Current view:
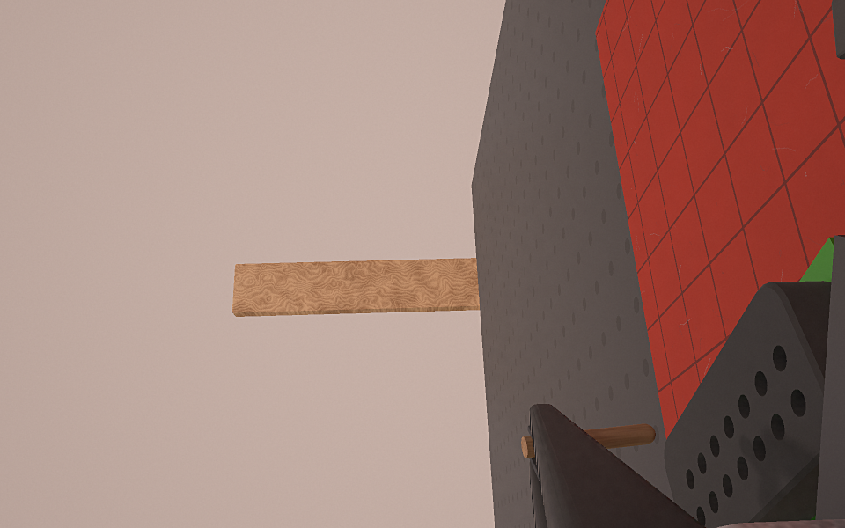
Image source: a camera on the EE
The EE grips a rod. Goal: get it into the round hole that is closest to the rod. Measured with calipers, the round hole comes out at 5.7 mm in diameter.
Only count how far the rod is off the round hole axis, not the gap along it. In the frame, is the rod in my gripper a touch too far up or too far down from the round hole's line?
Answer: down
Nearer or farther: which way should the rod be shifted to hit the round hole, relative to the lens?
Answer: Farther
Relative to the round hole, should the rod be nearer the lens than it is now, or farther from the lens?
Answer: Farther
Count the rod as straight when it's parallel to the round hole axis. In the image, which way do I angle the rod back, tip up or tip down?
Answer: Tip down
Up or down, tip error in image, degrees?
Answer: Up 4°
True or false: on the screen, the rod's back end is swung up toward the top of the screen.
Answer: False
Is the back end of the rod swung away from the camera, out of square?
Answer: No
